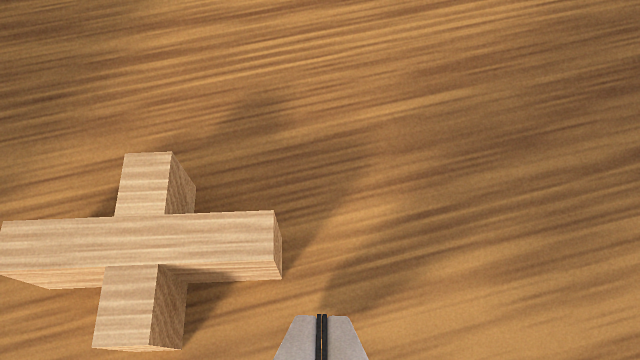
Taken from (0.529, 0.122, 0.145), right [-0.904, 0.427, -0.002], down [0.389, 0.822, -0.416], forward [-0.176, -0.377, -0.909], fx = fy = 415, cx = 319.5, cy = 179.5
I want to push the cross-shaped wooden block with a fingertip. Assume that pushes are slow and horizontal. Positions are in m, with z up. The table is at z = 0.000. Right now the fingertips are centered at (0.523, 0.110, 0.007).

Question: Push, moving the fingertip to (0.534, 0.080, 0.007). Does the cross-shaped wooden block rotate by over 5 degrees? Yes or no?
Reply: Yes
